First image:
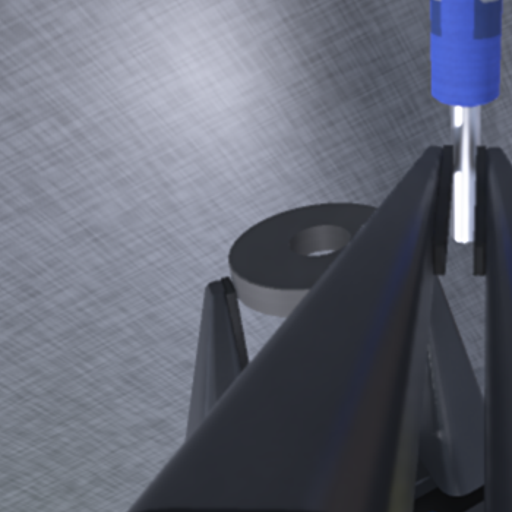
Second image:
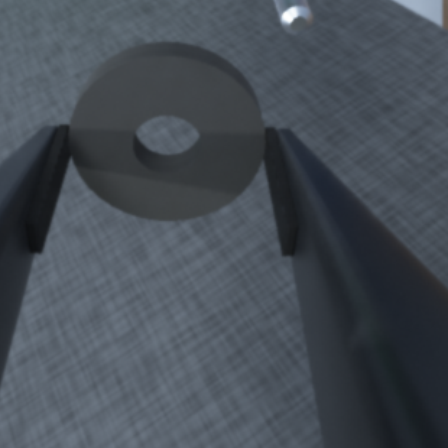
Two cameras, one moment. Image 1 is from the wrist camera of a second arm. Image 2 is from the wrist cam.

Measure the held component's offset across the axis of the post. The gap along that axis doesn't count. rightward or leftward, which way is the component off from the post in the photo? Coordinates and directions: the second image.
leftward
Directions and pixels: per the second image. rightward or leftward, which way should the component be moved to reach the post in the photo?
rightward
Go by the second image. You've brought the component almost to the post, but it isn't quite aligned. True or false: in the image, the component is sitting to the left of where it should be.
True
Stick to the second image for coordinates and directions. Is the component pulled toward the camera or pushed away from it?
pushed
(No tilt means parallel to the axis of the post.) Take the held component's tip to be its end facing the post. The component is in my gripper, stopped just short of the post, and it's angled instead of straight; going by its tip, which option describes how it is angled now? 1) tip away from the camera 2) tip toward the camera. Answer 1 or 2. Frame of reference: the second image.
1
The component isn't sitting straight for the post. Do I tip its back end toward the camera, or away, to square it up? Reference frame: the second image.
Away
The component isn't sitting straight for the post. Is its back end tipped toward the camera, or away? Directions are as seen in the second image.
Toward
